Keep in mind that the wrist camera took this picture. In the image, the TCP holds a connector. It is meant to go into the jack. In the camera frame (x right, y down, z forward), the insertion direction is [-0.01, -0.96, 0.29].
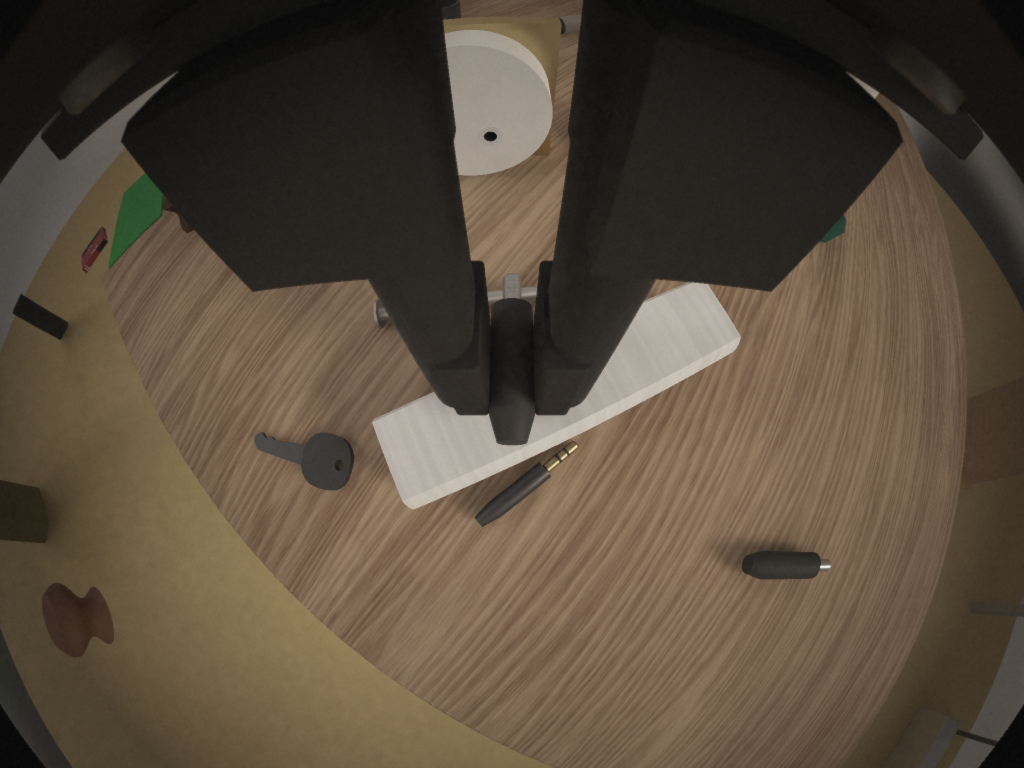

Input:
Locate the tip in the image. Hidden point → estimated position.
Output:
[512, 276]
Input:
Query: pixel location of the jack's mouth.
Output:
[490, 136]
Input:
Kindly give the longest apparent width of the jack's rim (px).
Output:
13
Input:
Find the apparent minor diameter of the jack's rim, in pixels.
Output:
10
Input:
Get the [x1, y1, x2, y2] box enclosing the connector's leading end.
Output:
[505, 272, 518, 280]
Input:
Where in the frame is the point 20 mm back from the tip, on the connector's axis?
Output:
[512, 337]
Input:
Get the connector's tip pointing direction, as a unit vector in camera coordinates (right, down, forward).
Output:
[0.00, -0.94, 0.33]
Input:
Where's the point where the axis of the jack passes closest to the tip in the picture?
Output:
[483, 295]
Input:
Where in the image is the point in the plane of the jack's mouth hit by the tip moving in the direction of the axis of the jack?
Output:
[510, 116]
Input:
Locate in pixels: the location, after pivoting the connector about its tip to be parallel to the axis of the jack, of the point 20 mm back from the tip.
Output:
[512, 339]
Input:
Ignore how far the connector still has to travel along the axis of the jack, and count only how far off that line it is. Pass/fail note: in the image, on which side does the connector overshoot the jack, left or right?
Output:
Right
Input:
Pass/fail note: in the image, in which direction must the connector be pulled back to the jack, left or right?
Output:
Left
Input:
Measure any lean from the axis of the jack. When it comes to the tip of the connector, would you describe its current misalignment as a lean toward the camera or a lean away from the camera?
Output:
Away
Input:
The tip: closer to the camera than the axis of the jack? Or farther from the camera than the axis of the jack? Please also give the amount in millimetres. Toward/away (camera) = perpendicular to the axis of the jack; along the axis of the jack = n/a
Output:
11.3 mm closer
